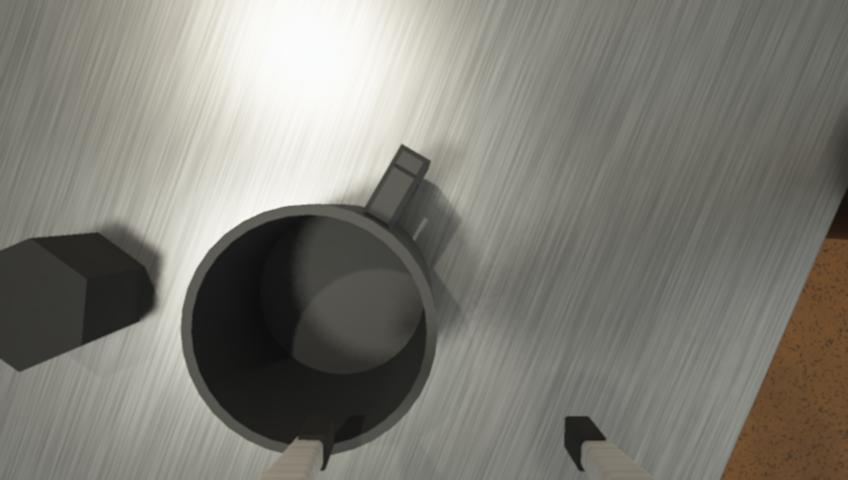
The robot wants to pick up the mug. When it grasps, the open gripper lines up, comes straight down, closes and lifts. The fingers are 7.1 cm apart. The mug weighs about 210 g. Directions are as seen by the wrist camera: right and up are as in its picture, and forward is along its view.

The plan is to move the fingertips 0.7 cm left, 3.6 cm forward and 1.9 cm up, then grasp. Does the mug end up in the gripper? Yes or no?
Yes

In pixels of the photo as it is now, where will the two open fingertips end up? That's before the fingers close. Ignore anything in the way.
(332, 345) and (520, 346)
